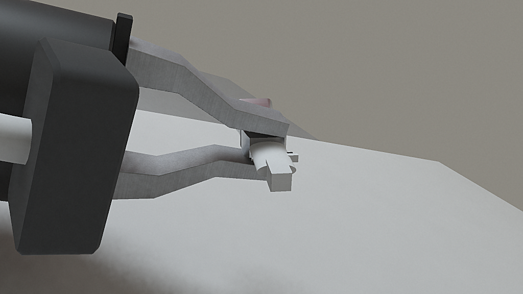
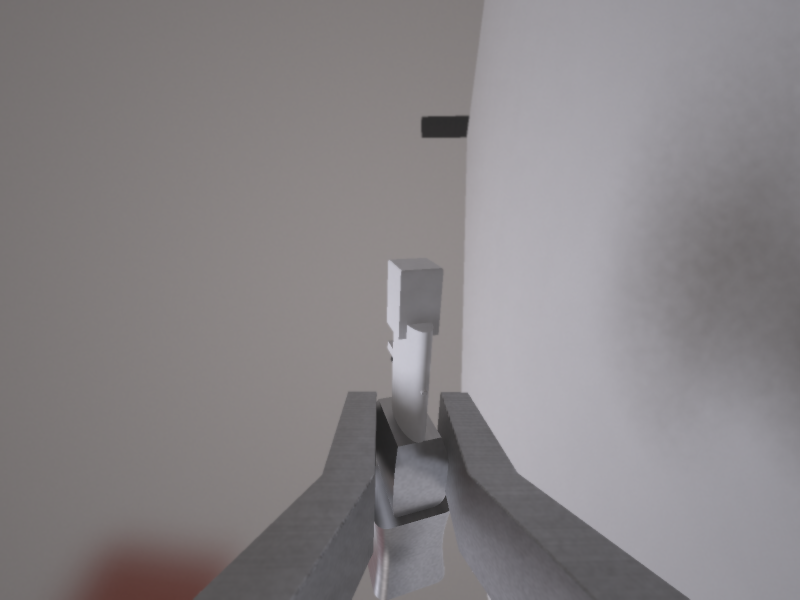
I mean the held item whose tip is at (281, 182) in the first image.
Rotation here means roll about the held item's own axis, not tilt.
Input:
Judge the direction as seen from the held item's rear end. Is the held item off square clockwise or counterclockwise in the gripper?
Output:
Clockwise
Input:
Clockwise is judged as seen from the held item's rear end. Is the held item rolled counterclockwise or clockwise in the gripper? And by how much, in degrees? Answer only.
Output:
Clockwise, 15°
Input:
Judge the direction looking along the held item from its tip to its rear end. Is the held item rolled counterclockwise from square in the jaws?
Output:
Yes
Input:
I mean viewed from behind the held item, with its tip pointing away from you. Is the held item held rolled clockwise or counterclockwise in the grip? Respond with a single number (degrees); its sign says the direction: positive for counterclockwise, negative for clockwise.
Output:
-15
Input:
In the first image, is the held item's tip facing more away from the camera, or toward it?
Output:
Toward
